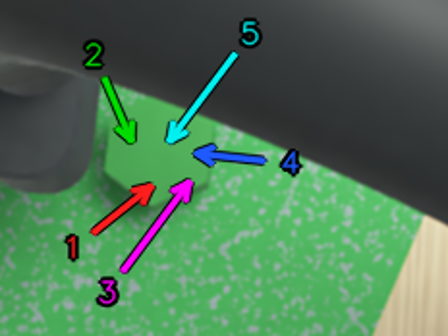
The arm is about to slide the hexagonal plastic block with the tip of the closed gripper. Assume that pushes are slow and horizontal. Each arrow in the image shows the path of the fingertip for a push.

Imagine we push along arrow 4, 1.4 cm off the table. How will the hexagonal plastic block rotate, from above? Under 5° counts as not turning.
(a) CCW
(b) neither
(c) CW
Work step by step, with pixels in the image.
The push goes from [262, 160] to [196, 153].
In the image, it goes mostly left.
The center of mass is at [161, 150].
The push's line passes through the center of mass.
Pushing left, through the center of mass, slides it with almost no turn.
Answer: b
